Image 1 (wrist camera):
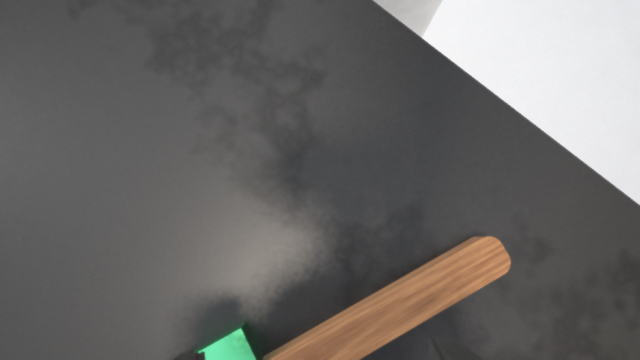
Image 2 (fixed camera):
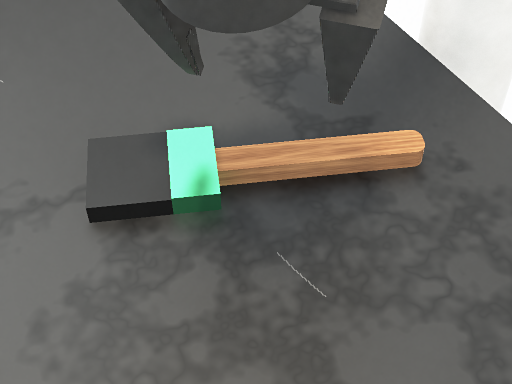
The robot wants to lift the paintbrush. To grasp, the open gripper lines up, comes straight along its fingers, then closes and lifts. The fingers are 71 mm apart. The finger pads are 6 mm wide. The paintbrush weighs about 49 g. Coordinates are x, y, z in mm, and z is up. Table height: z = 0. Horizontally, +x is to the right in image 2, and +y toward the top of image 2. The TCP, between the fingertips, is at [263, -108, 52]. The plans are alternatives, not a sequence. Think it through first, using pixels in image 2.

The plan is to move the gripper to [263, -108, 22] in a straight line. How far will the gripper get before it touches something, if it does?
Path of the gripper's tip: [265, 84] to [265, 126]
Height above the table: 52 mm to 22 mm
Nothing is in the way.
Answer: All the way

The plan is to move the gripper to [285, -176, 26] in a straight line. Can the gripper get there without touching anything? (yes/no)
Path of the gripper's tip: [265, 84] to [310, 213]
Height above the table: 52 mm to 26 mm
Nothing is in the way.
Answer: yes

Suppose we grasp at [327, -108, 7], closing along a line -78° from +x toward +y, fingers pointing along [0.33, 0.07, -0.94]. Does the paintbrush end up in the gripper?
Open fingertips: [359, 105] and [397, 190]
Their height above the table: 7 mm
Way in: clear.
The fingers overlap it by 7 mm from their tips.
Width at the pads: 17 mm
Once gripped, the pads press on it head-on.
Weight: about 49 g
Center of mass: [218, 166]
The pads can hold that.
Answer: Yes.
